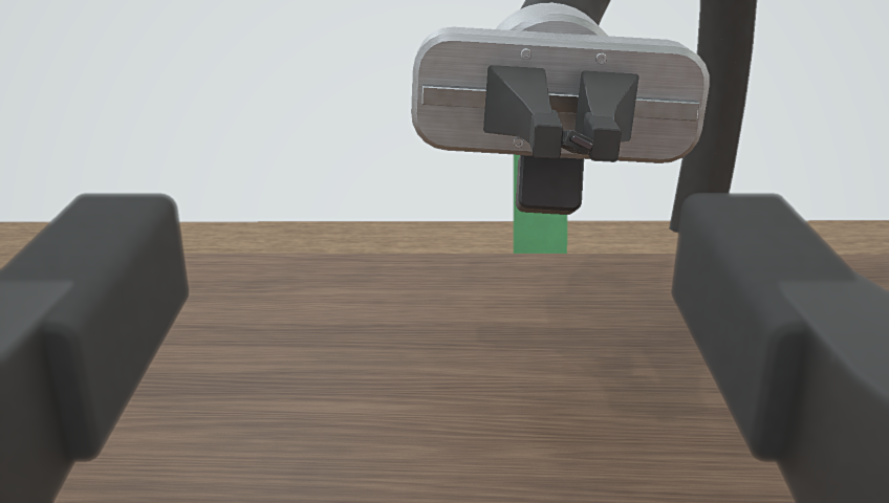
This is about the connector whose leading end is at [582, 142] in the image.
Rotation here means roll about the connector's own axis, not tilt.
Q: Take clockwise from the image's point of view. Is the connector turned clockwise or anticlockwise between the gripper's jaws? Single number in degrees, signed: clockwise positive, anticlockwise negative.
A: 22.9
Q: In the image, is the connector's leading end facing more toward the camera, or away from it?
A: toward
